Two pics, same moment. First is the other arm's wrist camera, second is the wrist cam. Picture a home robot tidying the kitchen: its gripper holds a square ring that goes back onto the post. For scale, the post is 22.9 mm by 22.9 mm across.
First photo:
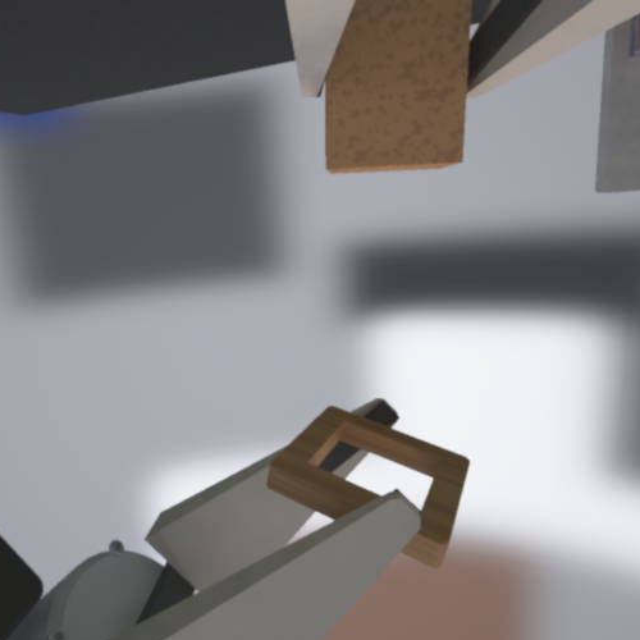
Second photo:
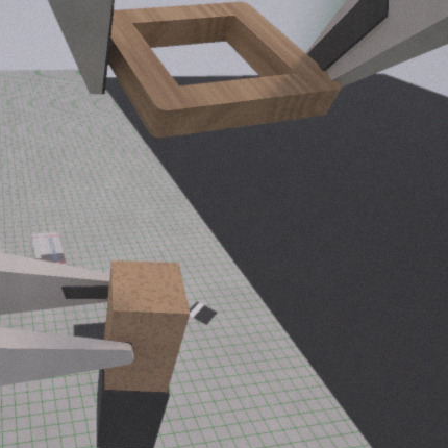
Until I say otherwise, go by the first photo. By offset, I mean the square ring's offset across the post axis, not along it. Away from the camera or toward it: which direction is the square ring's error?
Away from the camera.
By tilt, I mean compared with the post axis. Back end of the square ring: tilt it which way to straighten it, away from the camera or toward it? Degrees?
Toward the camera, 2°
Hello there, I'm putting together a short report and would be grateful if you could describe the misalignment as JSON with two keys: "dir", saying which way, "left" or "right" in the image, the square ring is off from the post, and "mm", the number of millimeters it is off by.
{"dir": "left", "mm": 1.0}
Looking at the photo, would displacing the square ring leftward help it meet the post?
No
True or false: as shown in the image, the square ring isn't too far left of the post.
False
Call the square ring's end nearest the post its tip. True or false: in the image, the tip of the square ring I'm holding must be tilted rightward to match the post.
False
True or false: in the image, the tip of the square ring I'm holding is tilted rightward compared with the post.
True
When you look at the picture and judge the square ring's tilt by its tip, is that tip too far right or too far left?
The tip is too far right.
